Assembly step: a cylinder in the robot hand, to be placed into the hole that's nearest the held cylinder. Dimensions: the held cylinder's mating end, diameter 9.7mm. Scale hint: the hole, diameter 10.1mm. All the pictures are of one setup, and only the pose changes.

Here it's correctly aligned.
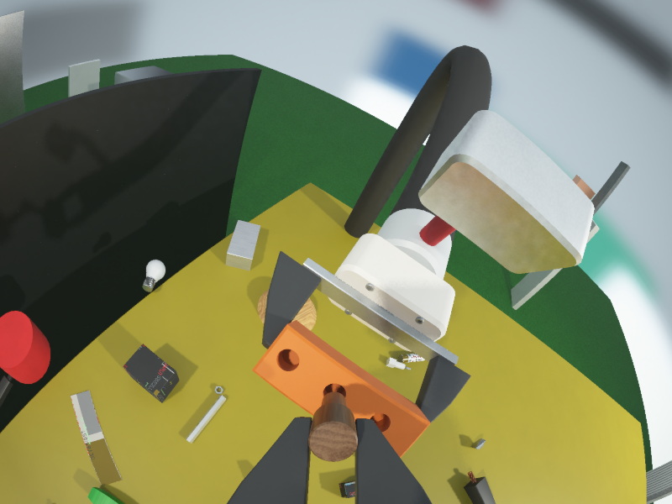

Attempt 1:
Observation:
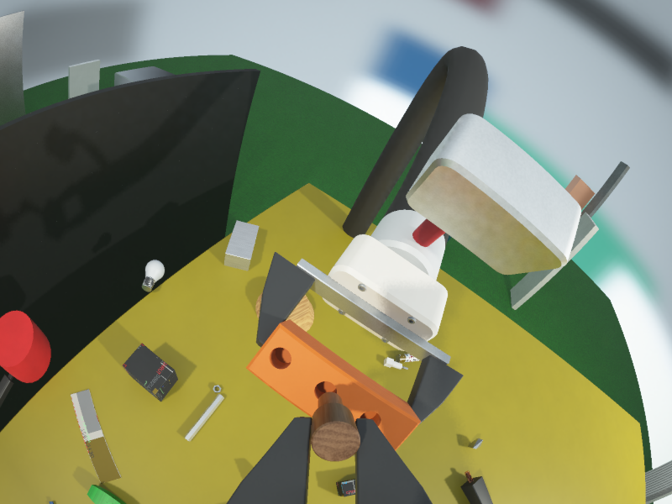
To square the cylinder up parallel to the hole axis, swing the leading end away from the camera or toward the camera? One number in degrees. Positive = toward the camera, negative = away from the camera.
0
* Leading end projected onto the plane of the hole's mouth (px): (330, 391)
